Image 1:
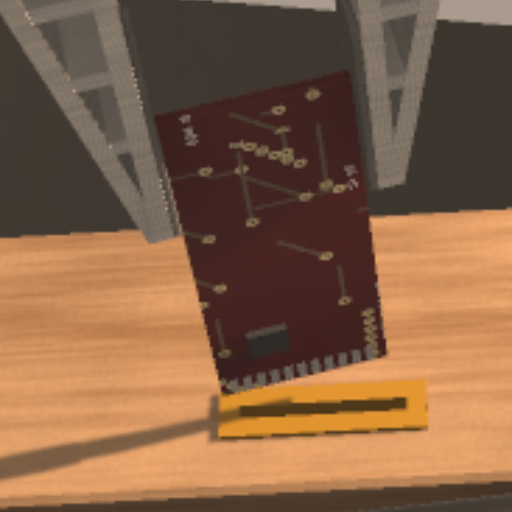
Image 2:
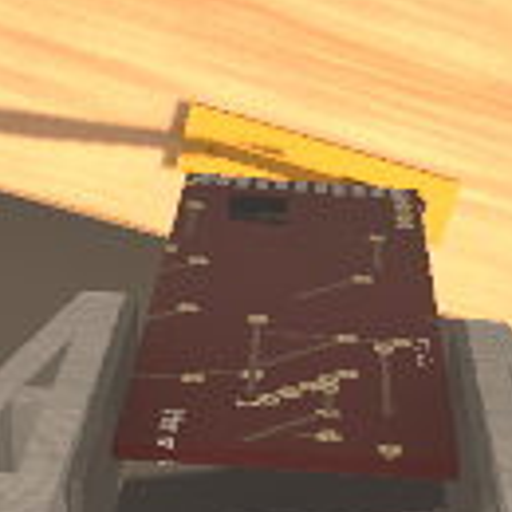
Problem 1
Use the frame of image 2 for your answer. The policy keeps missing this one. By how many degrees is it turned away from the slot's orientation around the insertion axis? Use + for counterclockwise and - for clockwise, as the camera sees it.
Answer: 12°
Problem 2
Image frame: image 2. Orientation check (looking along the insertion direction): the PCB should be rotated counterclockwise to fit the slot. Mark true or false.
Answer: False
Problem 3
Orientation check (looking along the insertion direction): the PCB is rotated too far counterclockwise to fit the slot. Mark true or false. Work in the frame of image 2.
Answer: True
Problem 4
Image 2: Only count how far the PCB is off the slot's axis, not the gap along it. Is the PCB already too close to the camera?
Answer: Yes
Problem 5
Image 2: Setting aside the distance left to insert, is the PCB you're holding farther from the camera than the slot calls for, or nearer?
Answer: Nearer
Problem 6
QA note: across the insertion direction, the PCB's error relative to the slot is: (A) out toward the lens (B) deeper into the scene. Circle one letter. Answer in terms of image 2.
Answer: A
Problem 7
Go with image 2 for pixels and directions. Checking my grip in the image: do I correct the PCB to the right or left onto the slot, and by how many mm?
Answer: Right, 1.6 mm
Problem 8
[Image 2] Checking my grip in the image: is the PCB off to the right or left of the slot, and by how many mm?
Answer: Left, 1.6 mm
